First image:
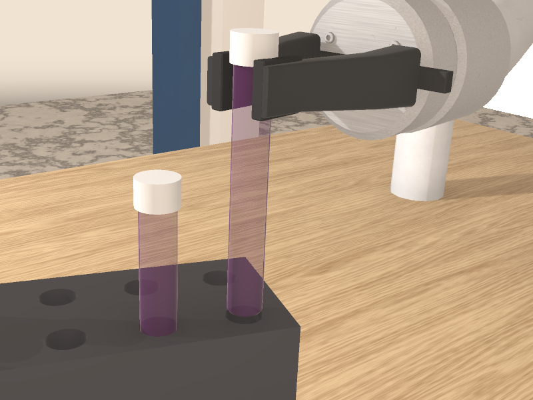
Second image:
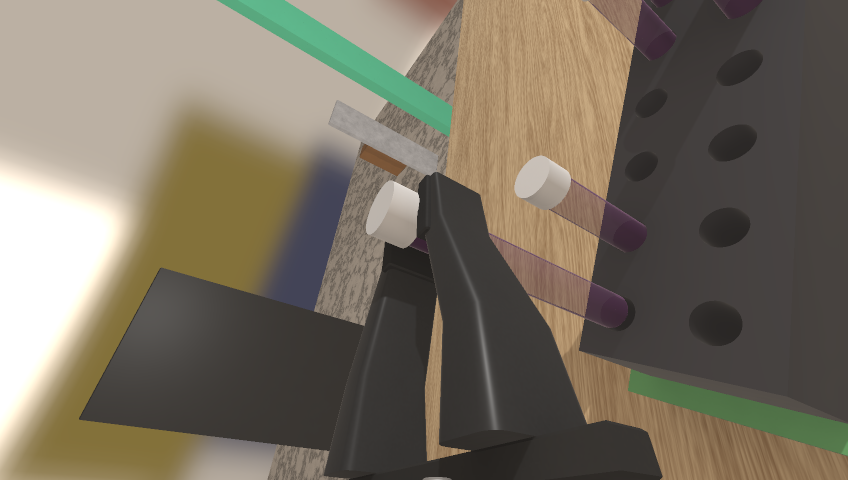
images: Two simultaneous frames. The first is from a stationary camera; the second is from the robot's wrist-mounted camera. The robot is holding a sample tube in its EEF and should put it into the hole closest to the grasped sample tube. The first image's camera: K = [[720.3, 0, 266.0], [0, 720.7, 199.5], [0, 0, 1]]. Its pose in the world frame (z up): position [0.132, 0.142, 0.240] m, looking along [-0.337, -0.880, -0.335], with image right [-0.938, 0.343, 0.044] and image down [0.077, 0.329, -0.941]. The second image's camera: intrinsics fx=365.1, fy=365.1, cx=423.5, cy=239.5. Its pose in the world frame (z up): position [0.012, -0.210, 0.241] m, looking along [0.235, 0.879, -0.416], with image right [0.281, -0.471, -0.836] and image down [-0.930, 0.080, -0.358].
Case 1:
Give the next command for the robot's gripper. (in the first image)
It's lined up and straight, so push it straight in.
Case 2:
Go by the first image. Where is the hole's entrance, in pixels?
x=243, y=314
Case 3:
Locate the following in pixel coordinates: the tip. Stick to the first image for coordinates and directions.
x=244, y=309
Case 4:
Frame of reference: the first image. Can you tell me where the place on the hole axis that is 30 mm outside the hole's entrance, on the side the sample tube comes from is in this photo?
x=246, y=248
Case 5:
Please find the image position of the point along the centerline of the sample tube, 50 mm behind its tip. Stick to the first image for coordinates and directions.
x=248, y=195
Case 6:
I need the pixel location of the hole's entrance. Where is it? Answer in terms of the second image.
x=617, y=312
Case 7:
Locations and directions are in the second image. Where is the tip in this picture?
x=612, y=311
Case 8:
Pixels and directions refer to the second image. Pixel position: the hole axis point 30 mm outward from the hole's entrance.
x=570, y=292
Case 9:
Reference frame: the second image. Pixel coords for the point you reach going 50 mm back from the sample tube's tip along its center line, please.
x=529, y=274
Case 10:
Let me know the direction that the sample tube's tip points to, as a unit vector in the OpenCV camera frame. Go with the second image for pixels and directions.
[0.84, 0.36, 0.42]
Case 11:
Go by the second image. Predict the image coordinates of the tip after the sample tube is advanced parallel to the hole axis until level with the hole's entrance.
x=616, y=313
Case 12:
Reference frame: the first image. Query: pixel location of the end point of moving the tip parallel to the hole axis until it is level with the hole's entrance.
x=244, y=314
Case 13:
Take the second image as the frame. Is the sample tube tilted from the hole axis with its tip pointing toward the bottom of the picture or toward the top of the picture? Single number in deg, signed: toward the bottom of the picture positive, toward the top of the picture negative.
0
